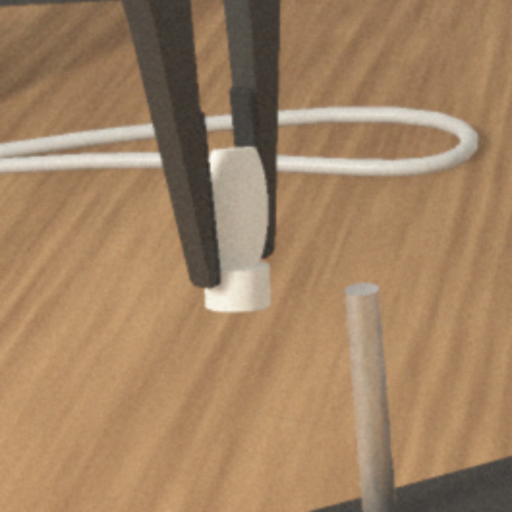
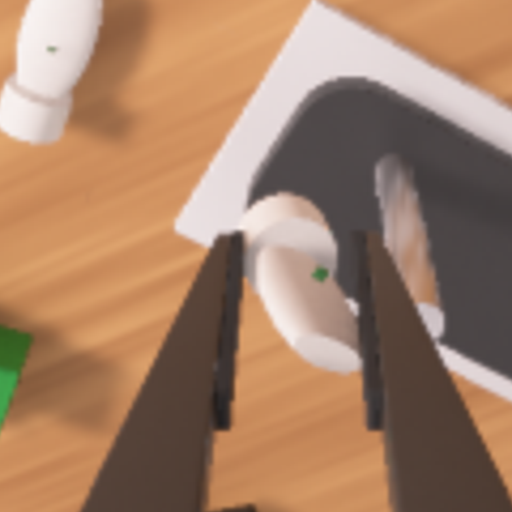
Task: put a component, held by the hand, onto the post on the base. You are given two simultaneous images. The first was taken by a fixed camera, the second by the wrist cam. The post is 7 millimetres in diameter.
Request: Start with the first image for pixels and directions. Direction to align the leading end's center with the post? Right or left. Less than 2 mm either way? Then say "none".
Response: right

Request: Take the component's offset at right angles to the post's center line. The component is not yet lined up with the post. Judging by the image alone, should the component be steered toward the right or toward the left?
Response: Toward the right

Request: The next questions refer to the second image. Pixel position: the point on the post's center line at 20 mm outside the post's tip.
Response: (436, 409)

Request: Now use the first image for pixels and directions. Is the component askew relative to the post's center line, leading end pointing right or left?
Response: left

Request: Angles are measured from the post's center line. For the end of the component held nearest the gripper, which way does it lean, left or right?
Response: right

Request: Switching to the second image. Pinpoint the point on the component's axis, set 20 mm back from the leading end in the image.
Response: (308, 304)

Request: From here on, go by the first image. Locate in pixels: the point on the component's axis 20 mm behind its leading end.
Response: (235, 207)

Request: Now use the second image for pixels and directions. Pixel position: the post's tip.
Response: (421, 323)

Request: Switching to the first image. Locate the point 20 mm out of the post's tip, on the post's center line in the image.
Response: (354, 195)

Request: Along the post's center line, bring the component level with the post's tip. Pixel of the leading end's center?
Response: (238, 313)

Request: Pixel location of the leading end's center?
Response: (238, 306)

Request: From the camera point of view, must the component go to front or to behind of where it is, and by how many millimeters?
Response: To behind, 7.3 mm

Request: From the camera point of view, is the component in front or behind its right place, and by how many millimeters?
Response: In front, 7.3 mm

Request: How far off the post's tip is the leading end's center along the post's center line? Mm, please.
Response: 1.3 mm

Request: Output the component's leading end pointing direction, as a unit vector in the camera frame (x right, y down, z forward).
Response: [0.03, 0.99, 0.11]

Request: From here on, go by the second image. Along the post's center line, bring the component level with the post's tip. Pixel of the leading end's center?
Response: (281, 230)

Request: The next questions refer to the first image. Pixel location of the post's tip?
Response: (361, 289)

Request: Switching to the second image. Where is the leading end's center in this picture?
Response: (281, 235)

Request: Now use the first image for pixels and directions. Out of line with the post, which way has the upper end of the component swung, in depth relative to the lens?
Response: Away from the lens

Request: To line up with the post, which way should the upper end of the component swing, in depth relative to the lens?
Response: Toward the lens
